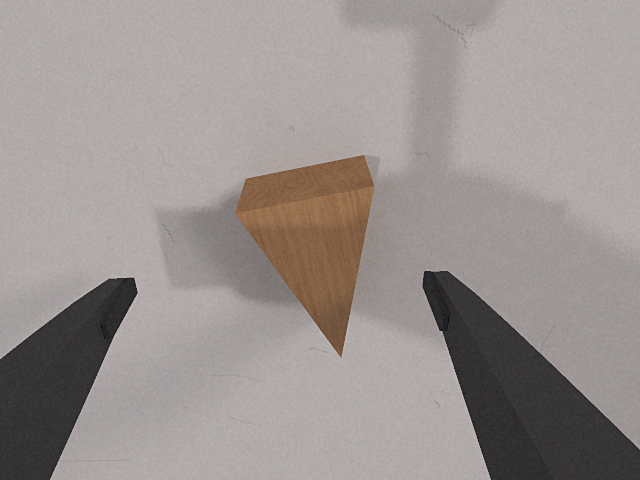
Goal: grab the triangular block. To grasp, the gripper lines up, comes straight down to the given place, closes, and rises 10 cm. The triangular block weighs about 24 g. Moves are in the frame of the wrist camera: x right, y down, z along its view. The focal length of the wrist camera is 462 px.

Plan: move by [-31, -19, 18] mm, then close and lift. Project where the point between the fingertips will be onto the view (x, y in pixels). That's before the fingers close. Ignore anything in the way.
[197, 224]

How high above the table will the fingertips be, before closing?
7 mm

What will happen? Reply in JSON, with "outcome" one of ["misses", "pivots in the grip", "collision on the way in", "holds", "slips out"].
{"outcome": "collision on the way in"}
